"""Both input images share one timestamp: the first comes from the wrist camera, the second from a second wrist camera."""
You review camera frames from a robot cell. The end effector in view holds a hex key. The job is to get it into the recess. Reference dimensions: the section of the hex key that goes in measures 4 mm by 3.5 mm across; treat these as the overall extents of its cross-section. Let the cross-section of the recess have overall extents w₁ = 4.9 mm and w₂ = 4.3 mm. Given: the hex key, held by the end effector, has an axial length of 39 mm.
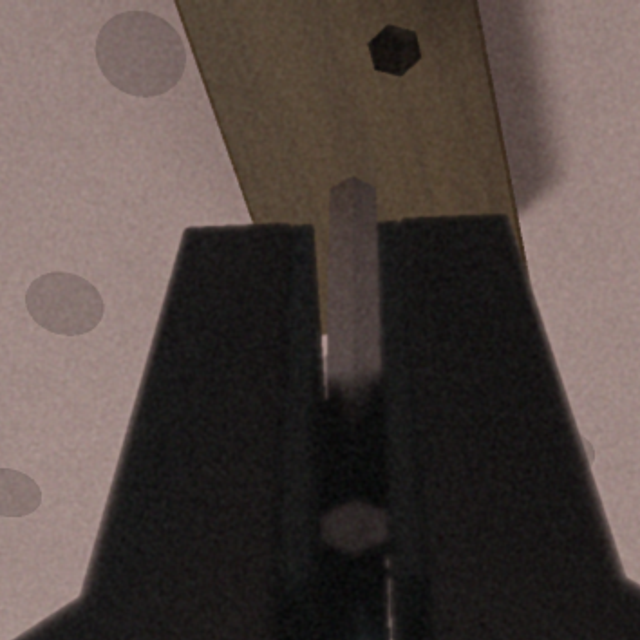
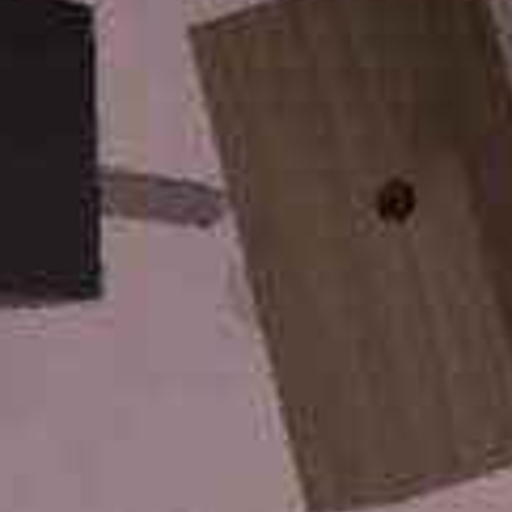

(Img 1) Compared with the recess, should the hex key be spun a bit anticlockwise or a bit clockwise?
anticlockwise
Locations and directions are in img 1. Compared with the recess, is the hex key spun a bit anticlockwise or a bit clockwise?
clockwise
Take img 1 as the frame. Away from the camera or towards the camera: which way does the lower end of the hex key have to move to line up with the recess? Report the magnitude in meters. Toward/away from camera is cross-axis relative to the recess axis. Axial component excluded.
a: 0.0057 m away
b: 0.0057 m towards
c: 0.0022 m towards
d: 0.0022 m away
c
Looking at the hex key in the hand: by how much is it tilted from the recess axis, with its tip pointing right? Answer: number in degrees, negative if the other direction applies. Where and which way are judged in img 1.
0
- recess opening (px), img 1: [394, 50]
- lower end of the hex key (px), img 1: [353, 197]
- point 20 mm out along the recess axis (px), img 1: [403, 167]
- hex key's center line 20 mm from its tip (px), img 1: [354, 358]
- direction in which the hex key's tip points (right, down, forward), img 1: [0.00, -0.69, 0.73]
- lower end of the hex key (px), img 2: [210, 206]
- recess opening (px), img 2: [395, 200]
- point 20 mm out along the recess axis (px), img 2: [252, 176]
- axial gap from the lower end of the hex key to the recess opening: 0.0202 m
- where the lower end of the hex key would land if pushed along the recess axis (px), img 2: [359, 227]
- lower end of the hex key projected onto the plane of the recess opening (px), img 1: [351, 78]
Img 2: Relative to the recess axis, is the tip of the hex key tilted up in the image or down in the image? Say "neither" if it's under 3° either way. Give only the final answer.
neither
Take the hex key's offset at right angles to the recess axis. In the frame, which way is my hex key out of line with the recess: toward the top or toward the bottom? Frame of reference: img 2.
bottom
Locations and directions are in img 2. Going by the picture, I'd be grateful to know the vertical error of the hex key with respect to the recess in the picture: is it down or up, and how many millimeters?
Down, 3.2 mm
